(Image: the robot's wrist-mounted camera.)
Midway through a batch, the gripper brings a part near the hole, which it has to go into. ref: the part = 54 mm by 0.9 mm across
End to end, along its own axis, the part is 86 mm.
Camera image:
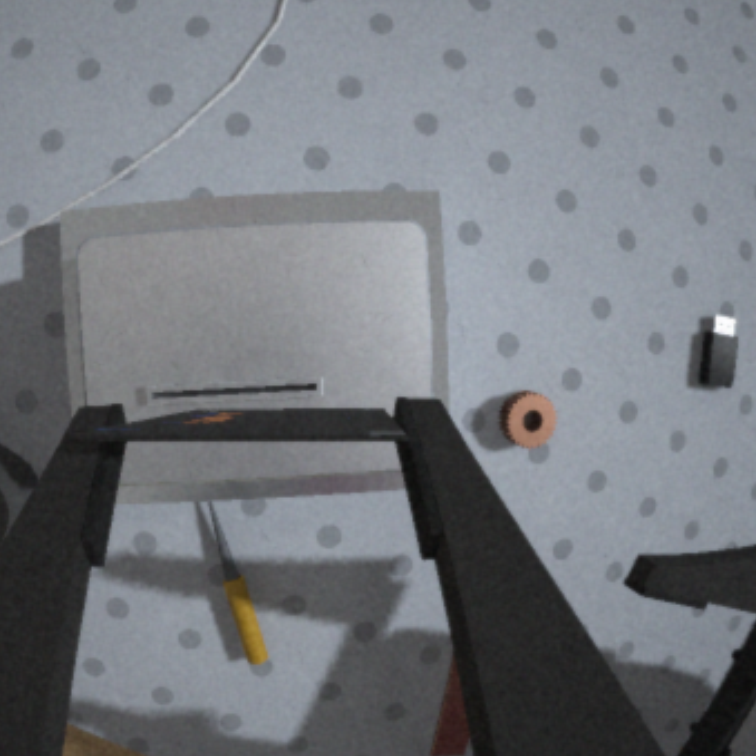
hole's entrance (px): [233, 391]
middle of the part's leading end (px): [288, 410]
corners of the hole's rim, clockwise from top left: [152, 392], [315, 383], [315, 390], [152, 398]
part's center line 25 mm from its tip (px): [277, 415]
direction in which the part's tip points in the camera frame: [0.14, -0.04, 0.99]
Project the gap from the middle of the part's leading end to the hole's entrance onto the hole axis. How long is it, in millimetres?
Can't tell exactly from nearly end-on: roughly 19 to 41 mm. A side view would settle it.
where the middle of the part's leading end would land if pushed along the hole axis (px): [284, 397]
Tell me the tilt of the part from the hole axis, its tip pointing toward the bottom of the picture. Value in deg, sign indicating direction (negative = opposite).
5
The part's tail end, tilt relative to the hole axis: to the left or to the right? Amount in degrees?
9° left
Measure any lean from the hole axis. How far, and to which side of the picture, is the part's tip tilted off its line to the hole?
9° to the right
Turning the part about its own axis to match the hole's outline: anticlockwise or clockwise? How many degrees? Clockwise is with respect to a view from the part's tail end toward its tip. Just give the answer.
2° anticlockwise
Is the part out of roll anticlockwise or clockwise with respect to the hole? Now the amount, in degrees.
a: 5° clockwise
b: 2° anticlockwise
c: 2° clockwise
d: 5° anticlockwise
c
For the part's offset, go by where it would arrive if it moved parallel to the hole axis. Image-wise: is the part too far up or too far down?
Too far down
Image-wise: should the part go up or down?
Up
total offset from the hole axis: 17.3 mm
